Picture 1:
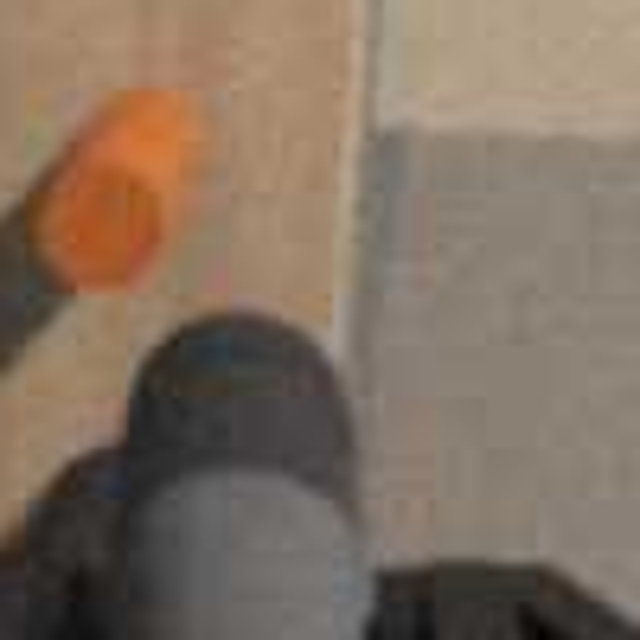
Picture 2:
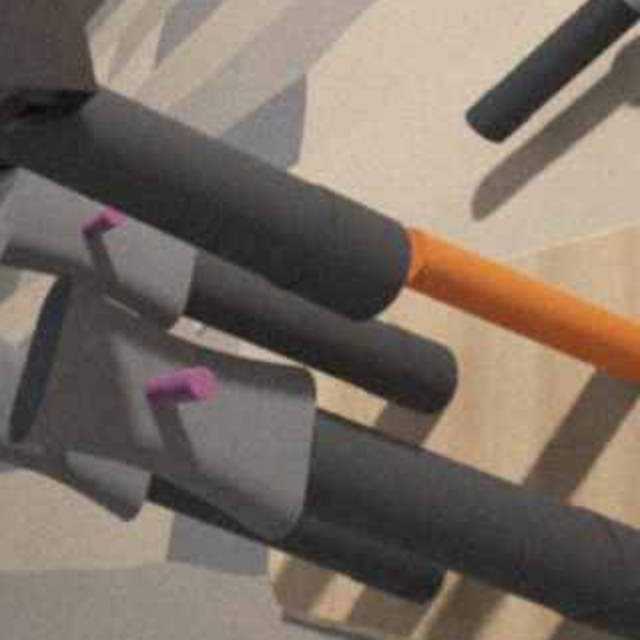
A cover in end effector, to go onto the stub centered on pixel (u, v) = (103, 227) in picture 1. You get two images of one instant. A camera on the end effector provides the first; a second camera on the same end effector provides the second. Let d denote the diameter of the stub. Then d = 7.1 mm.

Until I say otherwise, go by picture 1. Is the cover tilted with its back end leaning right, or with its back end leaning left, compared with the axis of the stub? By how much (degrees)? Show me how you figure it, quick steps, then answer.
Leading end at (237, 418)
30 mm back along its center line: (233, 584)
If it were straight, that would be at (207, 595)
The difference has a component of 26.3 px right
At about 24.1 px/mm, that's 26.3 / 24.1 = 1.1 mm
Its back end leans asin(1.1 / 30) = 2° that way, so its leading end points left
Answer: Right, 2°
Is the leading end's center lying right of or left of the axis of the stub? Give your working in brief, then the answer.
Leading end at (237, 418), stub at (103, 227)
Gap along the axis ≈ 9.8 mm
Pushed straight on, it lands at (245, 374)
Its miss has a component of 138.8 px right
Scale that way ≈ 18.21 px/mm
Offset = 138.8 / 18.21 = 7.6 mm
Answer: Right
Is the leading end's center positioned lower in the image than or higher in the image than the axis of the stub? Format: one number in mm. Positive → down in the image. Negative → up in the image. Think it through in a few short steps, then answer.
Leading end at (237, 418), stub at (103, 227)
Gap along the axis ≈ 9.8 mm
Pushed straight on, it lands at (245, 374)
Its miss has a component of 147.1 px down in the image
Scale that way ≈ 17.84 px/mm
Offset = 147.1 / 17.84 = 8.2 mm
Answer: +8.2
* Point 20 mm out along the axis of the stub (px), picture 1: (66, 303)
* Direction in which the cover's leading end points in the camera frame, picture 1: [-0.05, -0.24, 0.97]
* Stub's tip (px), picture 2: (405, 255)
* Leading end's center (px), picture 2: (373, 270)
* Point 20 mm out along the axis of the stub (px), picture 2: (256, 192)
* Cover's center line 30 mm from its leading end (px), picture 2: (121, 154)
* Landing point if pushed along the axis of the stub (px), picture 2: (453, 303)
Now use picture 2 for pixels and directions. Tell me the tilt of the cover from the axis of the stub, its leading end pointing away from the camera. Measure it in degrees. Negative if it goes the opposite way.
+1
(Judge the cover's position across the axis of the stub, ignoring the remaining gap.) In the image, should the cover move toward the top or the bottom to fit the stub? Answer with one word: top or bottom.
top
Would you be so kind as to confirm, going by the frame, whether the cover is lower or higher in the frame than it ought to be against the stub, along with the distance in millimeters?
Lower, 2.9 mm
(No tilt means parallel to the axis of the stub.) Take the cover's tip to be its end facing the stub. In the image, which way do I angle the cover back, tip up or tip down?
Tip up
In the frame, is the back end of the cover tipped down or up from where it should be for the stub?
up
